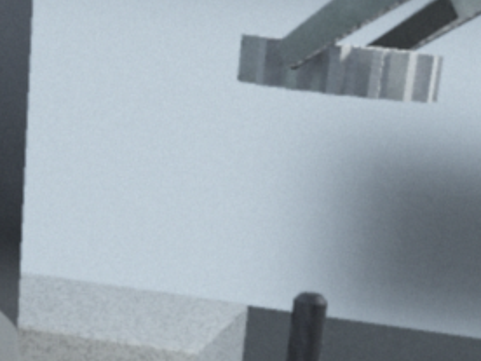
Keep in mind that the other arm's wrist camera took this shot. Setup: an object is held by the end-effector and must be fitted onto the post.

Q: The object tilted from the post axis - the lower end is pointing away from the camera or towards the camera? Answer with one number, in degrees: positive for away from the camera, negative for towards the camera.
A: 0

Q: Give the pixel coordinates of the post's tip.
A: [311, 294]

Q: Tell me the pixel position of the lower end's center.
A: [336, 91]

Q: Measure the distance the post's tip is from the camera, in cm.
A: 29.9 cm

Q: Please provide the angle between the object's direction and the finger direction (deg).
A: 54

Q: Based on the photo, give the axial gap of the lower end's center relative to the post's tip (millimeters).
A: 43

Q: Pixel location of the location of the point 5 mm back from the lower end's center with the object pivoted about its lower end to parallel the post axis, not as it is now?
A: [339, 66]

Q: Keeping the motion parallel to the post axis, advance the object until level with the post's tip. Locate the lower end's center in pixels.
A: [310, 293]

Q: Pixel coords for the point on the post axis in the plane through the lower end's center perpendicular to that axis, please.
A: [337, 91]

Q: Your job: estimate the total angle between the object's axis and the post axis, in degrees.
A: 0
